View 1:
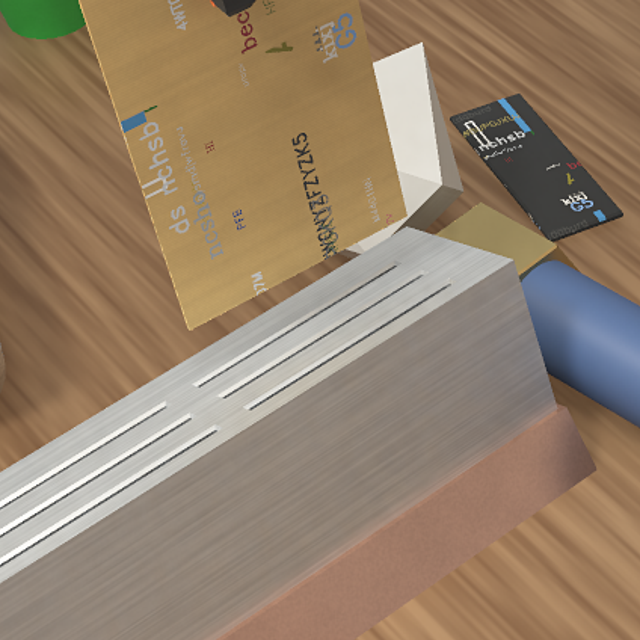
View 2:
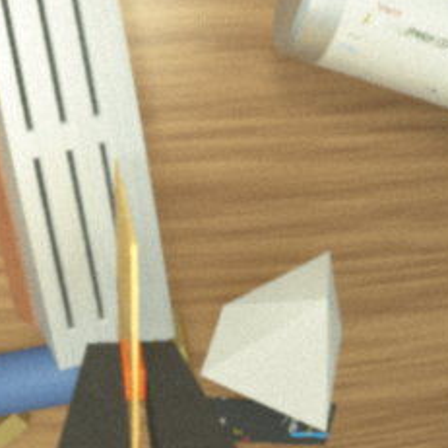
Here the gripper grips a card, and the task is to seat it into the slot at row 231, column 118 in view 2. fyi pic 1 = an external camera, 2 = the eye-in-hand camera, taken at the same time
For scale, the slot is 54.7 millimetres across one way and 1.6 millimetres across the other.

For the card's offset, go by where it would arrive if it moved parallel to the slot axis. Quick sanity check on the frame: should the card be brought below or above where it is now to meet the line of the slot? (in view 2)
Above
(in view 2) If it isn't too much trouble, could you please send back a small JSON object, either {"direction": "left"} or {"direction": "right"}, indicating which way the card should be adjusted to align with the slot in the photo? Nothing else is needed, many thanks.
{"direction": "right"}
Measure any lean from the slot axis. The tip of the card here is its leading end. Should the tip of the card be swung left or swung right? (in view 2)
It should be swung left.
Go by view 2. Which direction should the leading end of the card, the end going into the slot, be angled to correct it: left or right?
left
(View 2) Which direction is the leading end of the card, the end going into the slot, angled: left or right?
right
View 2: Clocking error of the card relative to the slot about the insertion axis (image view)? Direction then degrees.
CW 9 deg
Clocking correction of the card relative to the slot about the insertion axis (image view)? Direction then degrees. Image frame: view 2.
CCW 9 deg
